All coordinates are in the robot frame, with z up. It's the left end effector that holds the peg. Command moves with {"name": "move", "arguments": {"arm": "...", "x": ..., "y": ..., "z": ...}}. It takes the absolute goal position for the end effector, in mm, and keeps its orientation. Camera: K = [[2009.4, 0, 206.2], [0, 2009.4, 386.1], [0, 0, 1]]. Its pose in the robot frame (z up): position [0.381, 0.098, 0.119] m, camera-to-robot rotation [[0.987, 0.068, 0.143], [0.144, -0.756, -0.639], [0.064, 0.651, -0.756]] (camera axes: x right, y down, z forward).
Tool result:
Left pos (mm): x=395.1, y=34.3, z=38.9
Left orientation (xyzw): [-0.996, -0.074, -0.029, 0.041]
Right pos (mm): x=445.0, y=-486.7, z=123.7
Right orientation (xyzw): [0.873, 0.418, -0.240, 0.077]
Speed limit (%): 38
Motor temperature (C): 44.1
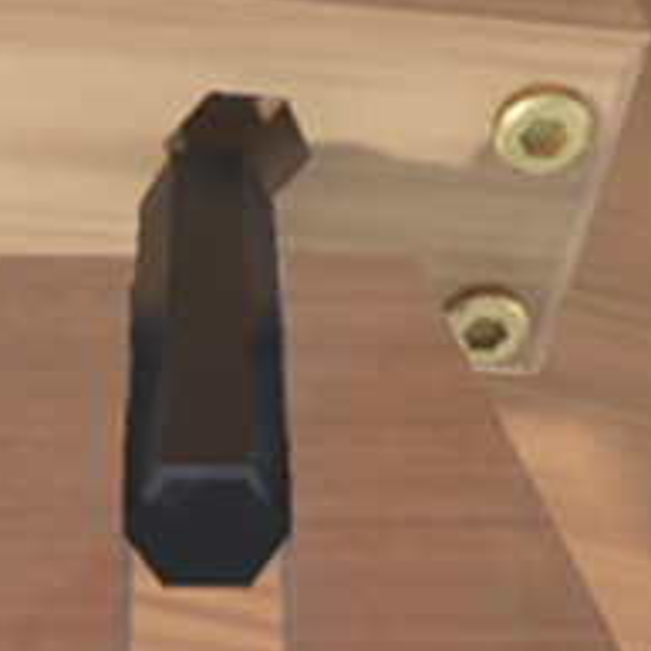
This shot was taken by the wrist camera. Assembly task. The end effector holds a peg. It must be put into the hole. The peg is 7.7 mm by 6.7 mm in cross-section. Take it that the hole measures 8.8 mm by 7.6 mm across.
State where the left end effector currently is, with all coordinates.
x=395.1, y=34.3, z=38.9
